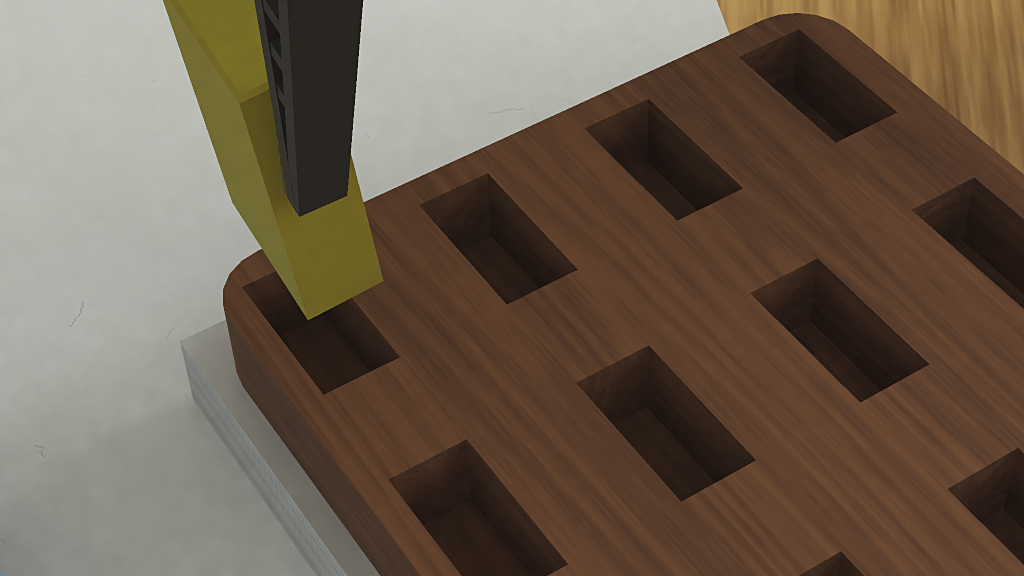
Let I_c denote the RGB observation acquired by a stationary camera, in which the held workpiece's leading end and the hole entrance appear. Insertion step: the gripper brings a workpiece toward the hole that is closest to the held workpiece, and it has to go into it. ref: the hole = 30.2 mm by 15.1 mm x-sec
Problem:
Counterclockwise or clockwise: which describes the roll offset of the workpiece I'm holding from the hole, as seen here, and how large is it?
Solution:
Clockwise, 3°.

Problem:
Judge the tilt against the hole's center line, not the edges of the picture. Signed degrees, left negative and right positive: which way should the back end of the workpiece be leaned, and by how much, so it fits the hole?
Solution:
+5°

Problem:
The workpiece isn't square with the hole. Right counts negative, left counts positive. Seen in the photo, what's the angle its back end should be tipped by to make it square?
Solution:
-5°

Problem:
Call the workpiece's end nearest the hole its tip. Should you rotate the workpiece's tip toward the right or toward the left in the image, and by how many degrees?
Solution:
Toward the left, 5°

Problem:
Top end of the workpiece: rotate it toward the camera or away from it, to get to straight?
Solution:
Away

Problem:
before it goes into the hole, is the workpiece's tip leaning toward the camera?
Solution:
no
